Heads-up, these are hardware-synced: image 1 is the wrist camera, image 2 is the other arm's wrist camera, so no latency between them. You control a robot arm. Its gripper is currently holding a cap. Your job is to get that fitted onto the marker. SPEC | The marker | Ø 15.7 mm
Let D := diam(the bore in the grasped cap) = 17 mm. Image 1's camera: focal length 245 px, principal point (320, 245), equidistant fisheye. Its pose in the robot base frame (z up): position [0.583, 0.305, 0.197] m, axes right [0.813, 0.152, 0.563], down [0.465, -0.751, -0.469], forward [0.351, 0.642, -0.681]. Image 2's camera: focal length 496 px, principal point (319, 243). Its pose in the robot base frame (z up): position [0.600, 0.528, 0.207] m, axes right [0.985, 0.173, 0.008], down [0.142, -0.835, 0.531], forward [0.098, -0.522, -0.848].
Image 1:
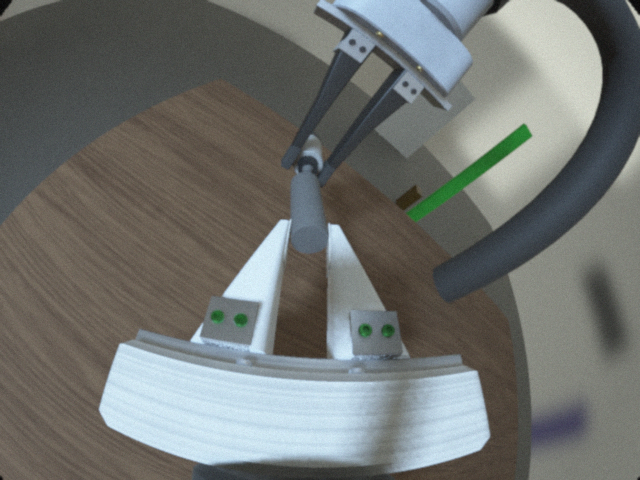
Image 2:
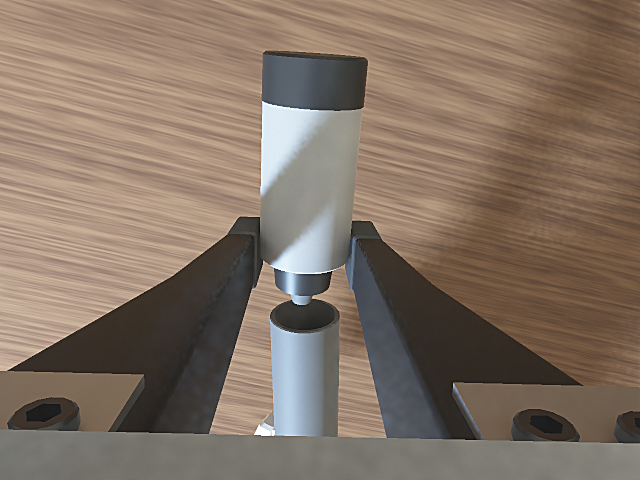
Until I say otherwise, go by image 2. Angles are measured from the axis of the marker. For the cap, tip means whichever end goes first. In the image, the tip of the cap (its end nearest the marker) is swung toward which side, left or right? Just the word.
left

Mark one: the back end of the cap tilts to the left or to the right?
right

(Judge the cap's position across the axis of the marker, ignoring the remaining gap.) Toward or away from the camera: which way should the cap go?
Toward the camera

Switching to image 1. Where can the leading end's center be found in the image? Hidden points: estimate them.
(304, 184)

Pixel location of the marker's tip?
(307, 173)

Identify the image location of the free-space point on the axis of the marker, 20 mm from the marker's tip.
(307, 187)

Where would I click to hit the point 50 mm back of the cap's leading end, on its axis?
(309, 234)

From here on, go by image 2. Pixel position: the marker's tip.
(301, 300)

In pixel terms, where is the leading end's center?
(305, 314)

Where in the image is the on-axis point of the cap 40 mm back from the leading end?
(306, 429)

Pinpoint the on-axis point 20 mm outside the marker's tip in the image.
(297, 364)

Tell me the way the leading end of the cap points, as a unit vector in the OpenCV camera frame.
[0.00, -0.93, -0.36]

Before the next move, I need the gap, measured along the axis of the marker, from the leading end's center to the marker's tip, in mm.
7.0 mm

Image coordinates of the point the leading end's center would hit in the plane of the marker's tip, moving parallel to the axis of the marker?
(306, 291)

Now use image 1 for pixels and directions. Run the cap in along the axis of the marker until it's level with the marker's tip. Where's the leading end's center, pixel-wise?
(305, 179)

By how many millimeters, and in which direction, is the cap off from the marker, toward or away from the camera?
5.1 mm away from the camera
